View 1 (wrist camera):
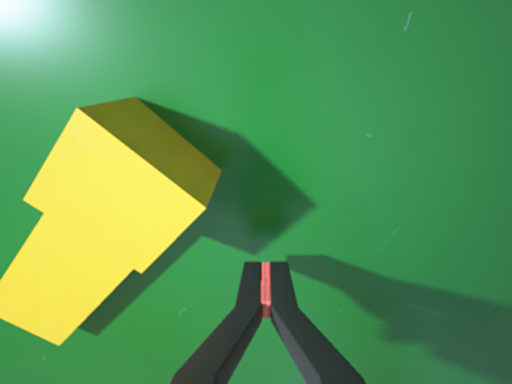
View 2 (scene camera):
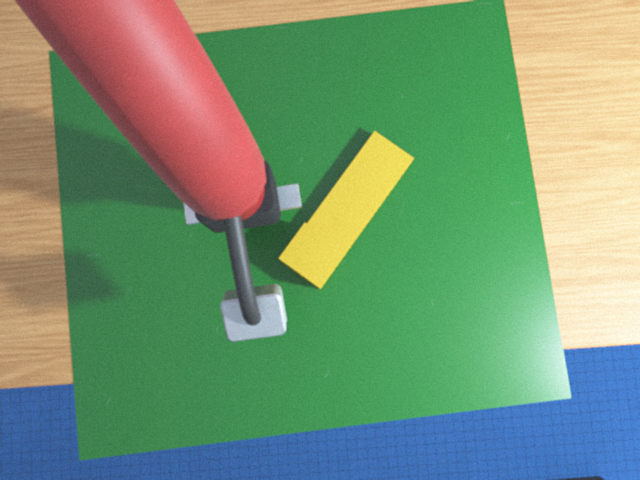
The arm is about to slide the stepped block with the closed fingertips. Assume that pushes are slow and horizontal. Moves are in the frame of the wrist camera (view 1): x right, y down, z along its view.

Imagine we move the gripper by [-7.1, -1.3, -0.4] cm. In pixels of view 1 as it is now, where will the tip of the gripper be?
[124, 245]

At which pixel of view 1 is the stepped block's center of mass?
[98, 233]

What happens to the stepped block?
It slides along with almost no turn.
